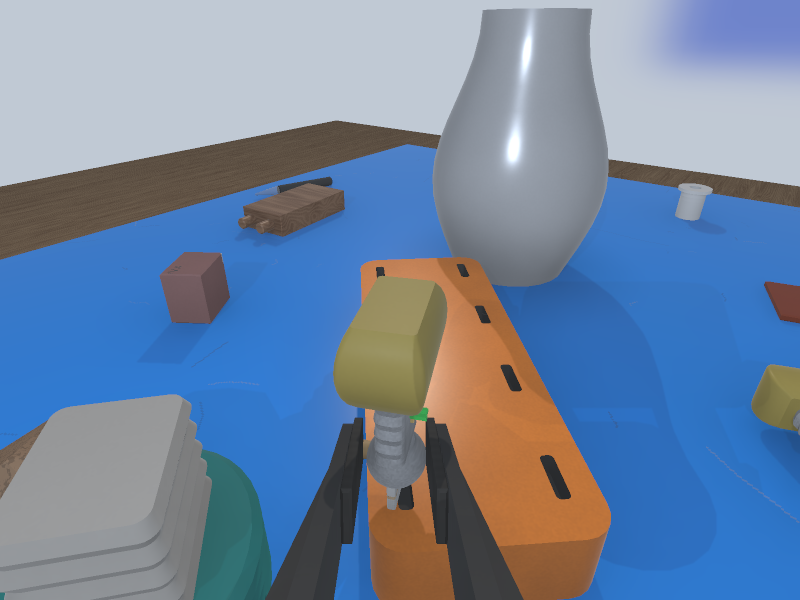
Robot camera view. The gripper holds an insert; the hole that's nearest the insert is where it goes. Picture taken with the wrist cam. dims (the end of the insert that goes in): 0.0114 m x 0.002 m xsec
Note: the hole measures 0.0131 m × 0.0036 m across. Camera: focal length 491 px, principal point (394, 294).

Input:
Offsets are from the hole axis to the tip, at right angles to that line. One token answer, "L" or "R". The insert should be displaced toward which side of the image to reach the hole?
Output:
R
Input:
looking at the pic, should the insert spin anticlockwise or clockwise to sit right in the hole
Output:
anticlockwise
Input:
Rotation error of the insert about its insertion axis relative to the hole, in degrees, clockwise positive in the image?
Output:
+17
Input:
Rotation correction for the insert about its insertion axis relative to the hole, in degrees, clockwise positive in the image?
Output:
-17
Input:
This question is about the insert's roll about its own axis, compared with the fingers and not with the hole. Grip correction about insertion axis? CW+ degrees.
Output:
-13°
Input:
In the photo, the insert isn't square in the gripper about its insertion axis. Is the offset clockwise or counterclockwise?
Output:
Clockwise
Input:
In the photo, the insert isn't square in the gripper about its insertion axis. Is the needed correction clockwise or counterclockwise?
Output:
Counterclockwise
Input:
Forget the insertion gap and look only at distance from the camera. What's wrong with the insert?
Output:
Too close to the camera.
